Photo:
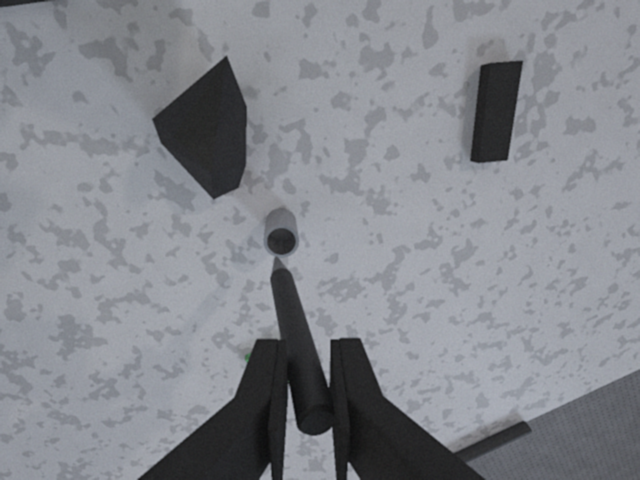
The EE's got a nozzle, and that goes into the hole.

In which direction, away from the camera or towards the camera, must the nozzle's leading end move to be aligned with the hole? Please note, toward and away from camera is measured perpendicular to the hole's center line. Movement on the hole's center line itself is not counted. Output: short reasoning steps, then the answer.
Tip at [276, 257], hole at [281, 241]
Gap along the axis ≈ 6.9 mm
Pushed straight in, it lands at [276, 252]
Its miss has a component of 10.6 px away from the camera
Scale that way ≈ 1.86 px/mm
Offset = 10.6 / 1.86 = 5.7 mm
=> Towards
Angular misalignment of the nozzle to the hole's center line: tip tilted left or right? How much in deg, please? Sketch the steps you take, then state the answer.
Tip at [276, 257]
50 mm back along its center line: [291, 318]
If it were straight, that would be at [275, 318]
The difference has a component of 16.6 px right
At about 2.95 px/mm, that's 16.6 / 2.95 = 5.6 mm
Its back end leans asin(5.6 / 50) = 6° that way, so its tip points left
=> Left, 6 degrees
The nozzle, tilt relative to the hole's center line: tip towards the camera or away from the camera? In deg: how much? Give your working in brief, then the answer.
If it were straight, the nozzle would be seen about 24° from end-on
It's seen about 25° from end-on
Its back end leans 25 - 24 = 1° away from the camera, so its tip points towards the camera
=> Towards, 1 degree
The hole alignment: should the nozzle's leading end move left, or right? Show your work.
Tip at [276, 257], hole at [281, 241]
Gap along the axis ≈ 6.9 mm
Pushed straight in, it lands at [276, 252]
Its miss has a component of 5.1 px left
Scale that way ≈ 2.02 px/mm
Offset = 5.1 / 2.02 = 2.5 mm
=> Right
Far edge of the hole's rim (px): [281, 254]
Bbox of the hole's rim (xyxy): [266, 227, 295, 254]
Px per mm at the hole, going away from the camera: 1.9
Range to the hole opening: 16.1 cm
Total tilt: 6 degrees
